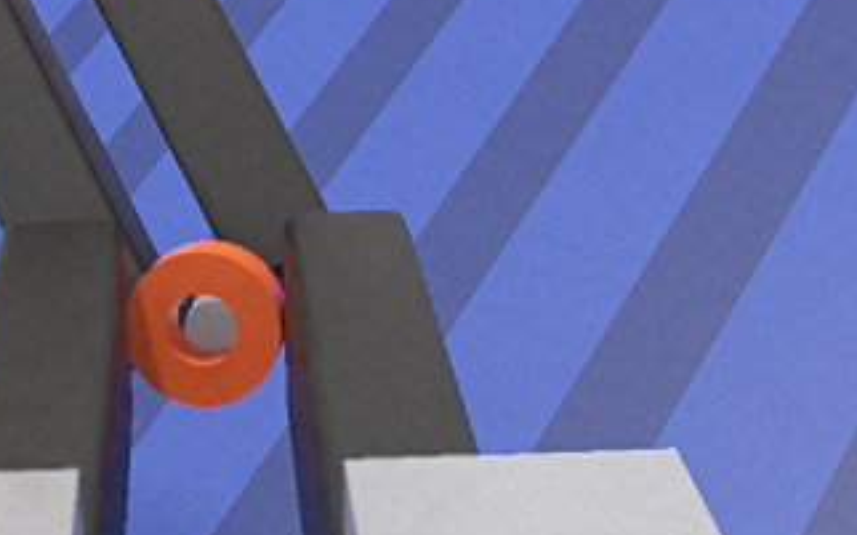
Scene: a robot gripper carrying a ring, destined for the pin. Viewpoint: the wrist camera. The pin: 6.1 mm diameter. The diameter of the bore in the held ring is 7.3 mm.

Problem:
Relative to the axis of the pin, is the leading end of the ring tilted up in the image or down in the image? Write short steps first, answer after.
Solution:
Leading end at (211, 316)
10 mm back along its center line: (195, 338)
If it were straight, that would be at (207, 327)
The difference has a component of 11.4 px down in the image
At about 10.09 px/mm, that's 11.4 / 10.09 = 1.1 mm
Its back end leans asin(1.1 / 10) = 6° that way, so its leading end points up in the image
=> Up
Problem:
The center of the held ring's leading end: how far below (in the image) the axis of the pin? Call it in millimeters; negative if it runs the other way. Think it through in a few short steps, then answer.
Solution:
Leading end at (211, 316), pin at (213, 329)
Gap along the axis ≈ 1.4 mm
Pushed straight on, it lands at (212, 314)
Its miss has a component of 14.6 px up in the image
Scale that way ≈ 9.45 px/mm
Offset = 14.6 / 9.45 = 1.5 mm
=> -1.5
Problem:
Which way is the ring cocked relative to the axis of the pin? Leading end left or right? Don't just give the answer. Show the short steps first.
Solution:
Leading end at (211, 316)
10 mm back along its center line: (195, 338)
If it were straight, that would be at (207, 327)
The difference has a component of 12.4 px left
At about 10.11 px/mm, that's 12.4 / 10.11 = 1.2 mm
Its back end leans asin(1.2 / 10) = 7° that way, so its leading end points right
=> Right
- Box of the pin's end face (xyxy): [184, 300, 241, 357]
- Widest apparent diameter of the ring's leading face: 153 px
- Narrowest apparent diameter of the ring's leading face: 147 px
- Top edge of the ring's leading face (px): (210, 240)
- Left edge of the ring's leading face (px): (136, 313)
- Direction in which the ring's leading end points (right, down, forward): [0.16, -0.13, 0.98]
